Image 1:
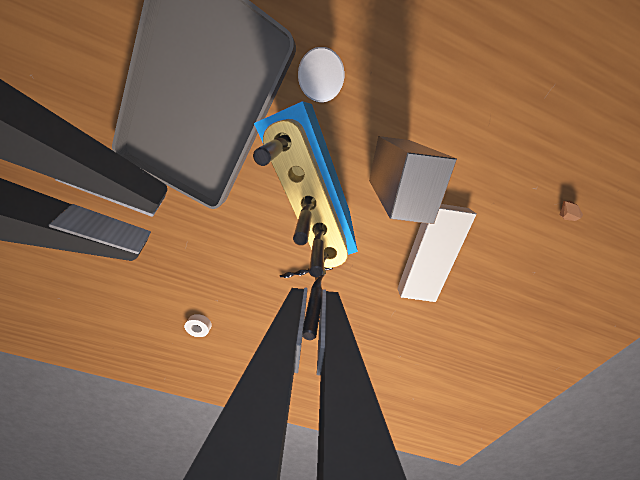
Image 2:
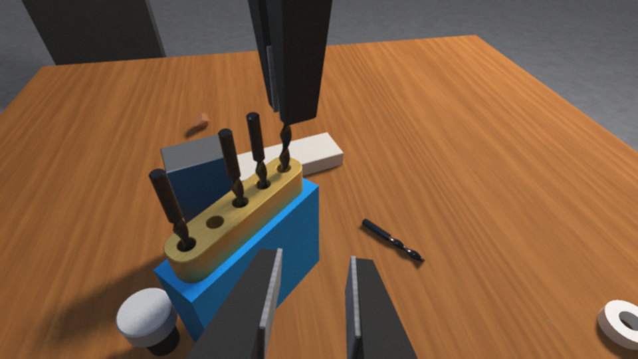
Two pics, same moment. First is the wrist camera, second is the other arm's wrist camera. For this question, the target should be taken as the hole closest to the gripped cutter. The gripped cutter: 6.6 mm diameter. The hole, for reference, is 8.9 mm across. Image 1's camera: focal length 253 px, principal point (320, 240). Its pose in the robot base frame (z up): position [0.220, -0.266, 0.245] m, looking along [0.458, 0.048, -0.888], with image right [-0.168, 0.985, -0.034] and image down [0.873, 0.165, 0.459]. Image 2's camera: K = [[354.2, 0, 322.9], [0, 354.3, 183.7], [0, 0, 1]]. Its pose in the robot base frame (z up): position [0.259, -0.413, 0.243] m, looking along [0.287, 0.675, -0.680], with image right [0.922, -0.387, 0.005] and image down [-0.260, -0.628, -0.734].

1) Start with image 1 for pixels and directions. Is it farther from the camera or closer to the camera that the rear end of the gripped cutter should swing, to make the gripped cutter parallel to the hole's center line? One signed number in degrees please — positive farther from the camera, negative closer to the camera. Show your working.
Leading end at (323, 253)
50 mm back along its center line: (312, 314)
If it were straight, that would be at (321, 308)
The difference has a component of 6.8 px farther from the camera
At about 1.63 px/mm, that's 6.8 / 1.63 = 4.2 mm
Its rear end leans asin(4.2 / 50) = 5° that way, so its leading end points closer to the camera
Final answer: -5
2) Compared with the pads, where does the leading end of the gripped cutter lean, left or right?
right
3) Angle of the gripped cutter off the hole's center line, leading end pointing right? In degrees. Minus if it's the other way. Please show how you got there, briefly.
Leading end at (323, 253)
50 mm back along its center line: (312, 314)
If it were straight, that would be at (321, 308)
The difference has a component of 9.0 px left
At about 2.14 px/mm, that's 9.0 / 2.14 = 4.2 mm
Its rear end leans asin(4.2 / 50) = 5° that way, so its leading end points right
Final answer: 5
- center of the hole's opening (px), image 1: (329, 253)
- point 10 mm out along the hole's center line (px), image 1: (329, 261)
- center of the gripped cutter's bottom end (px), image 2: (283, 168)
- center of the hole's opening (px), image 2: (283, 167)
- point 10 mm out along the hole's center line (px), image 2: (282, 155)
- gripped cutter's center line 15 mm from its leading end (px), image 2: (284, 148)
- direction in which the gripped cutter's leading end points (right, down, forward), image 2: [-0.12, 0.71, 0.69]
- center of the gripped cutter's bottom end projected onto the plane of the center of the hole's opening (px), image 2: (284, 172)
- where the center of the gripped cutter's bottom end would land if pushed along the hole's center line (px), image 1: (324, 251)
